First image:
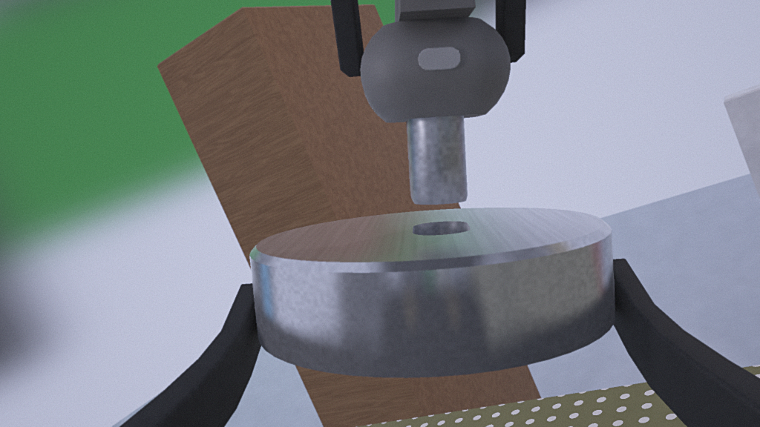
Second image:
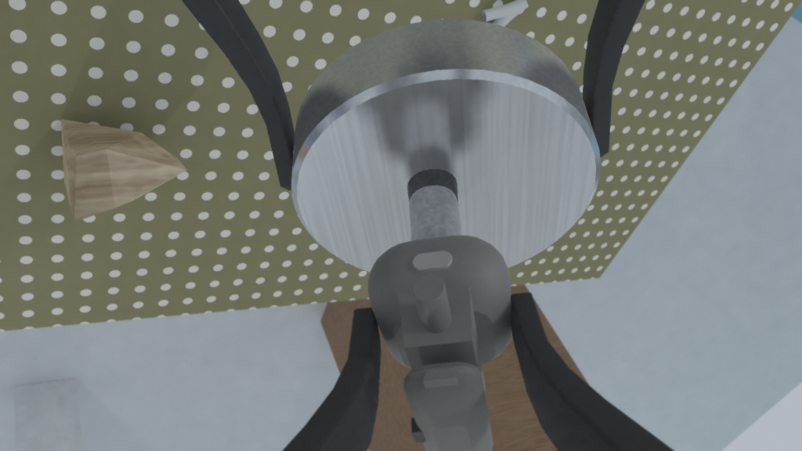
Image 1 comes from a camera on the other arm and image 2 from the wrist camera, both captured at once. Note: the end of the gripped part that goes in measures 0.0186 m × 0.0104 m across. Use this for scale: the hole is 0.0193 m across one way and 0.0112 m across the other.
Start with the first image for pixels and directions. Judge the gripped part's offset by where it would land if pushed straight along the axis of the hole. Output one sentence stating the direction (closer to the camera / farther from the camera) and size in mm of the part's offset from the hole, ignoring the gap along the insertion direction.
The part is 2 mm closer to the camera.
